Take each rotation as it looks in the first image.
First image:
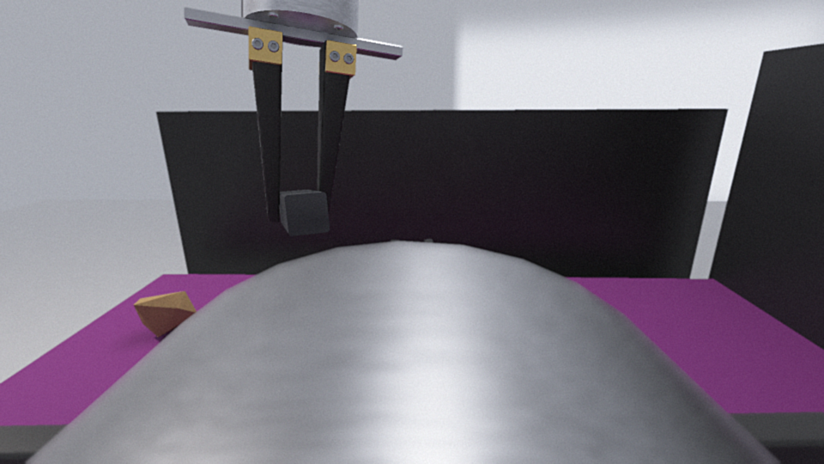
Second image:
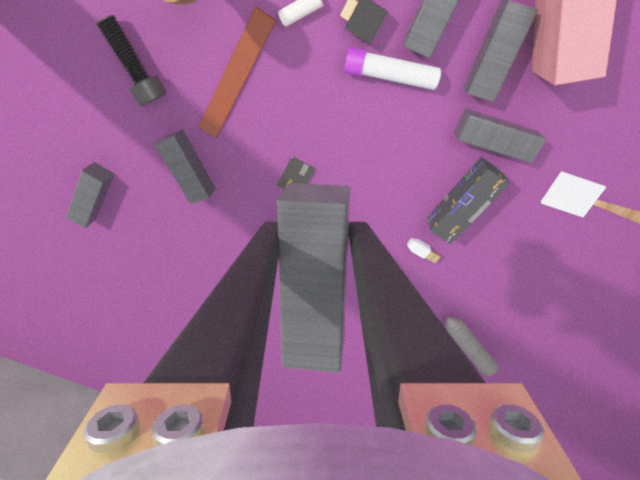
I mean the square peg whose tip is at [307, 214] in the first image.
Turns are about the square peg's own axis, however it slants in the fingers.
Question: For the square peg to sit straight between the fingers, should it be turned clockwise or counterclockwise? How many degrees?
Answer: Clockwise, 7°

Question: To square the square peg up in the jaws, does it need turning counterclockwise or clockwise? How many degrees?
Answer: Clockwise, 7°

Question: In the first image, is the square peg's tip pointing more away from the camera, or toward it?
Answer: Toward
